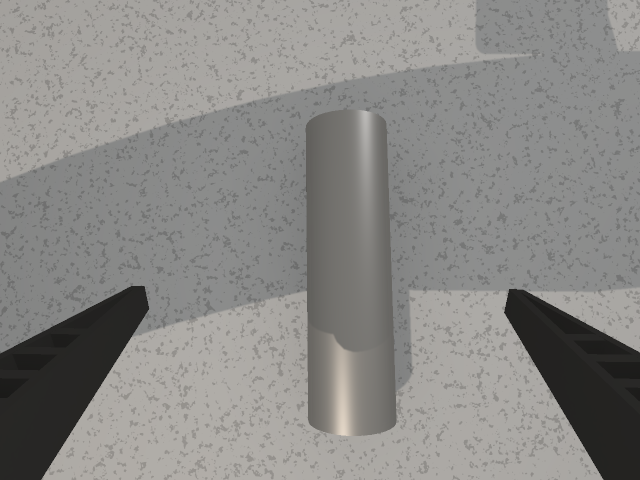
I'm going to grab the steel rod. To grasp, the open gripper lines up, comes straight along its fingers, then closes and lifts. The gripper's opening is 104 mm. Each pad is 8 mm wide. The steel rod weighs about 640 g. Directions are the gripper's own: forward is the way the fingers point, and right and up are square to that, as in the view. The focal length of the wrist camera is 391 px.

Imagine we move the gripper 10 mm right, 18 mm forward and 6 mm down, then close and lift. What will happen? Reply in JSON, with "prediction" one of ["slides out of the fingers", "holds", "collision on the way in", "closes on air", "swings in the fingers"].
{"prediction": "slides out of the fingers"}
